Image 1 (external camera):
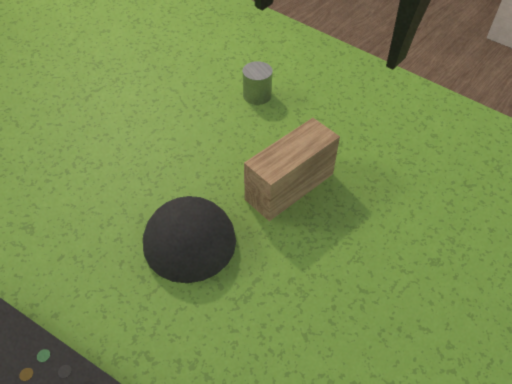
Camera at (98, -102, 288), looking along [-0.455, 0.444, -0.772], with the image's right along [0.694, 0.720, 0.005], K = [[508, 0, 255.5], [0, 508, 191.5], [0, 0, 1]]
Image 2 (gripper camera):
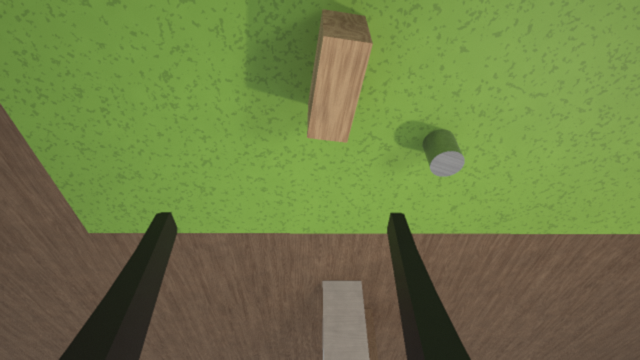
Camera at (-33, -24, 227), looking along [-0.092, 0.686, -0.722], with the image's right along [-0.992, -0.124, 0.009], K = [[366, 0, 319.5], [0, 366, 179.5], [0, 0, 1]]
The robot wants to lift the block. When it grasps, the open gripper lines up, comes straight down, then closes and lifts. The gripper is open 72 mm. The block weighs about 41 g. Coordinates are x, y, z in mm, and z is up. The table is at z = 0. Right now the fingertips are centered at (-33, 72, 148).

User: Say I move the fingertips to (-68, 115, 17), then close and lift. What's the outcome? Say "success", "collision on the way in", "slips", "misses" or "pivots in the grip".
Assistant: success

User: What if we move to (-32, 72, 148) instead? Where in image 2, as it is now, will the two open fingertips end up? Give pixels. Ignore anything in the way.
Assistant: (171, 220) and (386, 220)

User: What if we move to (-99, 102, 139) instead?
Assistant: (349, 261) and (517, 261)

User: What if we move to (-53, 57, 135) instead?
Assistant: (239, 168) and (450, 168)

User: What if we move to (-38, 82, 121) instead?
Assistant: (209, 187) and (384, 187)

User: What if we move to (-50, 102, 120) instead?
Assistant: (240, 218) and (400, 218)

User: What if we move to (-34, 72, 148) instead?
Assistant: (178, 220) and (392, 220)

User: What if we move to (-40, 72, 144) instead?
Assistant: (199, 212) and (406, 212)
